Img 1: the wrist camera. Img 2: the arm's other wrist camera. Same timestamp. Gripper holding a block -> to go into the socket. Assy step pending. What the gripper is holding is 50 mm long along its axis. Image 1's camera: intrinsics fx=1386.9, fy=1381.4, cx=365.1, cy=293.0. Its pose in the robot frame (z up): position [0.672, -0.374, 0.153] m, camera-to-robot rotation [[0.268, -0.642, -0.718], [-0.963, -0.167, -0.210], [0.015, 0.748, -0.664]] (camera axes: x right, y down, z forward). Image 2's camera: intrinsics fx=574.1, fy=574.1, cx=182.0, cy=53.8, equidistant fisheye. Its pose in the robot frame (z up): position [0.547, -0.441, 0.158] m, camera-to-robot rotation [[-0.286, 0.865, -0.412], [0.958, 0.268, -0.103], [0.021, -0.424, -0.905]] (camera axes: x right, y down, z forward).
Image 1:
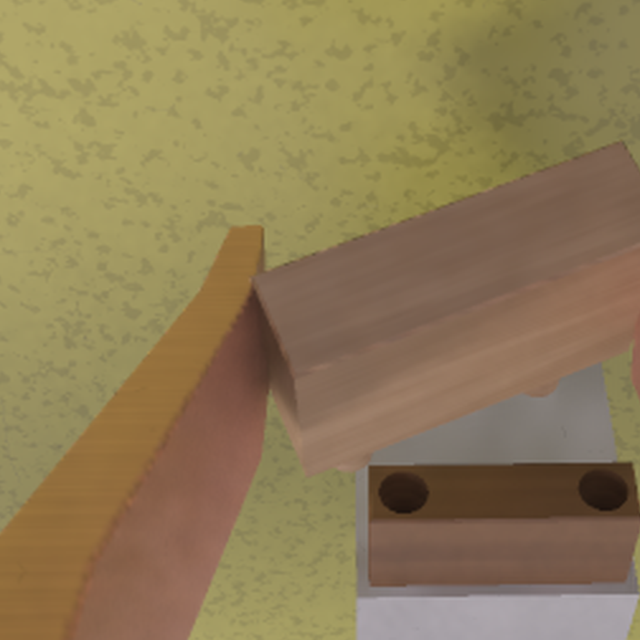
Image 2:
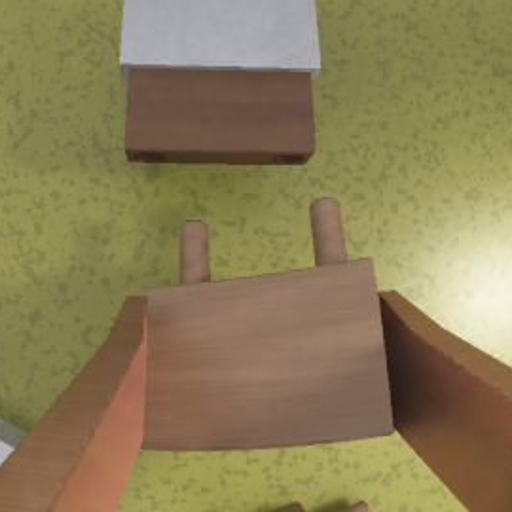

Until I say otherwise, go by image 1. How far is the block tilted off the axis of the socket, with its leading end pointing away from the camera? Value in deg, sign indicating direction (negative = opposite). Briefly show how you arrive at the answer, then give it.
Leading end at (443, 414)
30 mm back along its center line: (455, 326)
If it were straight, that would be at (453, 271)
The difference has a component of 48.5 px closer to the camera
At about 6.02 px/mm, that's 48.5 / 6.02 = 8.1 mm
Its back end leans asin(8.1 / 30) = 16° that way, so its leading end points farther from the camera
=> 16
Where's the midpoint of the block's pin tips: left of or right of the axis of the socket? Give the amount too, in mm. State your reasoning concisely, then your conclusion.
Leading end at (443, 414), socket at (503, 491)
Gap along the axis ≈ 10.9 mm
Pushed straight in, it lands at (440, 458)
Its miss has a component of 66.0 px left
Scale that way ≈ 6.86 px/mm
Offset = 66.0 / 6.86 = 9.6 mm
=> Left, 9.6 mm
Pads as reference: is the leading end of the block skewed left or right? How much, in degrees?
0°
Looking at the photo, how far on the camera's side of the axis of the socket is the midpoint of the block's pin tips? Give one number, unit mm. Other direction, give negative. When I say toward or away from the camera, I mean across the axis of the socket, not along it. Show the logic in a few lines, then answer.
Image 1: leading end at (443, 414), socket at (503, 491)
Image 2: leading end at (257, 214), socket at (219, 158)
Let g be the gap along the axis, d the offset away from image 1's camera, and s the offset to the right in image 1
s ≈ -9.6 mm
In image 1 it looks 9.5 mm out along the axis: 0.56 g + 0.83 d + 0.04 s = 9.5
In image 2 it looks 12.2 mm out along the axis: 0.97 g + 0.25 d - 0.06 s = 12.2
Solving: g = 10.8 mm, d = 4.6 mm
=> -4.6
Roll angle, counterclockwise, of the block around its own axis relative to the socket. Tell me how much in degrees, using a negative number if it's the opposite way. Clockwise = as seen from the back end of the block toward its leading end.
22
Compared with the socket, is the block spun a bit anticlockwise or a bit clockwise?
anticlockwise
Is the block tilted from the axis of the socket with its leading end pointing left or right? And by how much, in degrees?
Left, 2°
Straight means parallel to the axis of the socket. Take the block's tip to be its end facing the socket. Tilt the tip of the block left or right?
Right
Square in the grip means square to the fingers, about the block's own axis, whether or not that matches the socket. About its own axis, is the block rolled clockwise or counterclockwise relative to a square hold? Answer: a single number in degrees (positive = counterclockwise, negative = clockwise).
22
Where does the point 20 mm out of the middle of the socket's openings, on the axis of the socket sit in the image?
(514, 408)
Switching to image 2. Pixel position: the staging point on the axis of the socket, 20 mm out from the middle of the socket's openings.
(219, 253)
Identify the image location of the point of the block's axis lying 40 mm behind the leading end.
(267, 400)
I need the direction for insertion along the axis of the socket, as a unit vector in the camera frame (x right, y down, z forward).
[0.02, -0.91, 0.42]
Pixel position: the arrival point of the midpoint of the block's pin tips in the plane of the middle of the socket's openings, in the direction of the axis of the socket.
(257, 166)
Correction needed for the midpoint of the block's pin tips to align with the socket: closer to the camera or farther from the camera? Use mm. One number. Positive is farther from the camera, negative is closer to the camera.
-6.9
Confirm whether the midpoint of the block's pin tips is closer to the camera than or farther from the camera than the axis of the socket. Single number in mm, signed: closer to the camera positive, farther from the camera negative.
-6.9
